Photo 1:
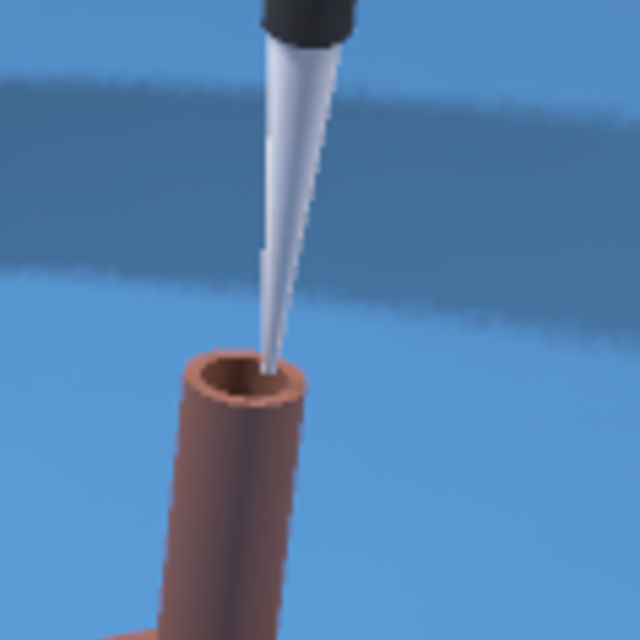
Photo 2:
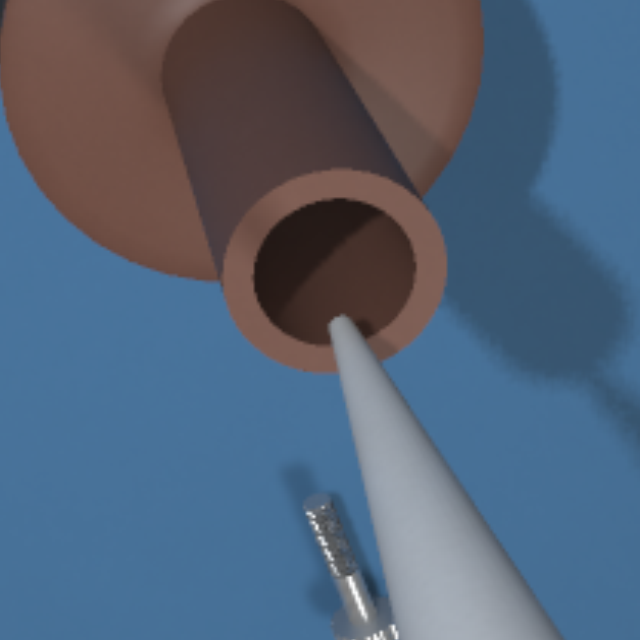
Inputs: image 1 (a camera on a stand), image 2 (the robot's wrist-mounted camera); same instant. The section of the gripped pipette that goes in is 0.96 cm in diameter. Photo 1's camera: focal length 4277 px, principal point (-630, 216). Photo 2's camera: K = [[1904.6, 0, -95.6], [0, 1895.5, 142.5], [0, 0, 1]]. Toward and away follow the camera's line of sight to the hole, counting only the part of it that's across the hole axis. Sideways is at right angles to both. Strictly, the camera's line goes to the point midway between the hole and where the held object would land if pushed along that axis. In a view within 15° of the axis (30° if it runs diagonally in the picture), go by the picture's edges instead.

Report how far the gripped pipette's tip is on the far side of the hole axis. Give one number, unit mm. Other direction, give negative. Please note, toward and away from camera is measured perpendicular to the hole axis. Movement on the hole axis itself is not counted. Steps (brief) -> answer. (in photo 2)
Photo 2: tip at (341, 327), hole at (334, 273)
Photo 1: tip at (268, 371), hole at (244, 377)
Let g be the gap along the axis, d the offset away from photo 2's camera, and s the offset to the right in photo 2
s ≈ -1.1 mm
In photo 2 it looks 3.9 mm out along the axis: 0.43 g + 0.9 d + 0.01 s = 3.9
In photo 1 it looks 1.1 mm out along the axis: 0.89 g - 0.08 d + 0.45 s = 1.1
Solving: g = 2.1 mm, d = 3.3 mm
Answer: 3.3

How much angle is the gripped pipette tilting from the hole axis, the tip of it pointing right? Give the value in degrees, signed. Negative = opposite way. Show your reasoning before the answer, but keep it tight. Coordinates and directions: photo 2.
Tip at (341, 327)
30 mm back along its center line: (431, 536)
If it were straight, that would be at (431, 536)
The difference has a component of 0.0 px left
At about 16.88 px/mm, that's 0.0 / 16.88 = 0.0 mm
Its rear end leans asin(0.0 / 30) = 0° that way
Answer: 0
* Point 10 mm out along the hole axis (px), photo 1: (252, 312)
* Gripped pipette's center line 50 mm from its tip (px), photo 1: (305, 37)
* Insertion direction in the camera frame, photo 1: [-0.01, 0.90, 0.43]
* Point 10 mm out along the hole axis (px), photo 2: (359, 329)
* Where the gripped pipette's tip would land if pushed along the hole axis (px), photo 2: (336, 315)
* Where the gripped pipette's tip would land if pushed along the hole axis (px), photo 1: (267, 385)
